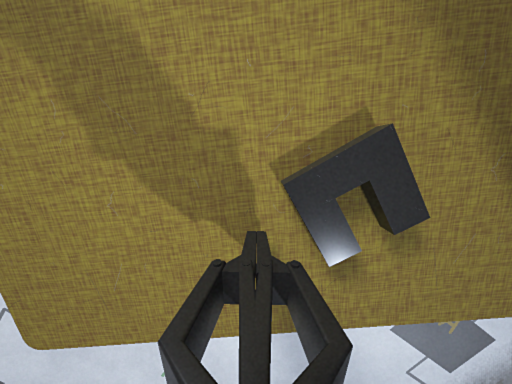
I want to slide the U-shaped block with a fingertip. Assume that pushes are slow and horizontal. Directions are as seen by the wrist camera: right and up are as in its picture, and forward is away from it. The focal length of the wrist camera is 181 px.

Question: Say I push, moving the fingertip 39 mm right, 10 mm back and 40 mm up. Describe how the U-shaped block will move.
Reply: It slides, and turns clockwise by about 20° (seen from above).
